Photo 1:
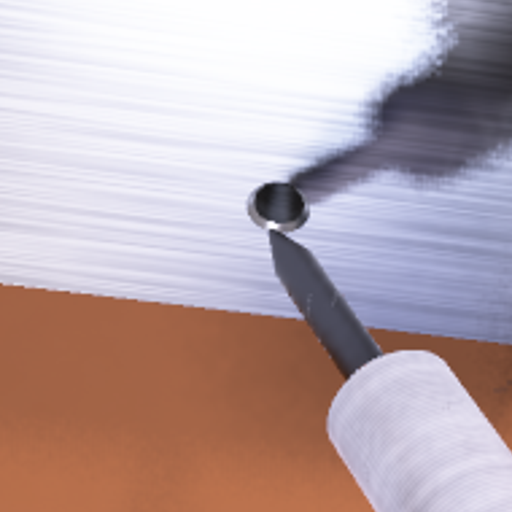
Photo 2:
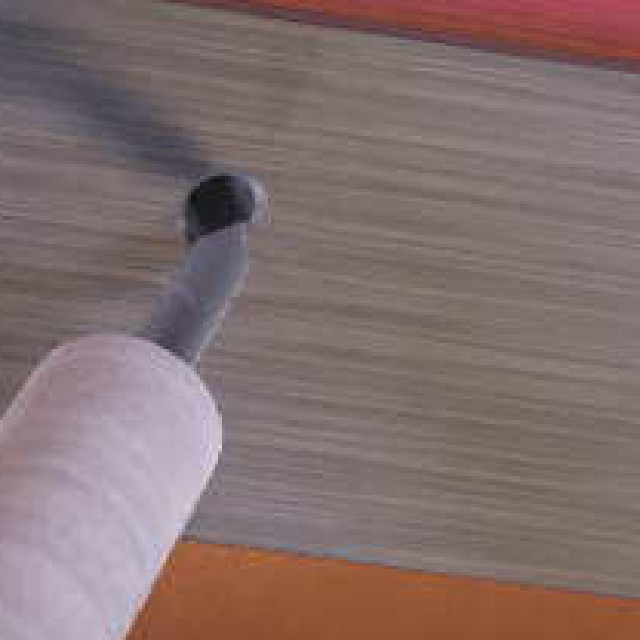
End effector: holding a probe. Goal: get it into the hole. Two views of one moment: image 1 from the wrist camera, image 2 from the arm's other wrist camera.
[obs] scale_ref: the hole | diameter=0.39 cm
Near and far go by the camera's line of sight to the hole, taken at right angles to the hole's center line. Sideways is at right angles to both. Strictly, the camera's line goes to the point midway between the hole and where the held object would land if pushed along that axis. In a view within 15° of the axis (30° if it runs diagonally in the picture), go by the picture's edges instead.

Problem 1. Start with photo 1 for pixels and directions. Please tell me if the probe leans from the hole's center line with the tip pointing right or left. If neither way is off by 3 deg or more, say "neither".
left
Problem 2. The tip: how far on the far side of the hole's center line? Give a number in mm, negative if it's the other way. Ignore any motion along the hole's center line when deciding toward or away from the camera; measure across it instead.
+0.5
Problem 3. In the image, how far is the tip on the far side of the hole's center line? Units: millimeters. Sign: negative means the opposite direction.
+0.5
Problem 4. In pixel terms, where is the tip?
(270, 229)
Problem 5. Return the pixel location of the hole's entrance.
(278, 207)
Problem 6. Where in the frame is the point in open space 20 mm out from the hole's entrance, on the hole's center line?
(253, 384)
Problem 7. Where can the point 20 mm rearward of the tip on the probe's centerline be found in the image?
(379, 389)
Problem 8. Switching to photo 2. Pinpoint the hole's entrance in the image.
(221, 211)
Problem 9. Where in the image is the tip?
(240, 224)
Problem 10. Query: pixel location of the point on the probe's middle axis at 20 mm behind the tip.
(132, 405)
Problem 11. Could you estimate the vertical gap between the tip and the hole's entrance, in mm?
2.2
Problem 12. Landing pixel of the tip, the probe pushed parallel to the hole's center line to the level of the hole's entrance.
(231, 204)
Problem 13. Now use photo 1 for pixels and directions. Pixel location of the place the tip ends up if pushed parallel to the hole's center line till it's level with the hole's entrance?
(273, 212)
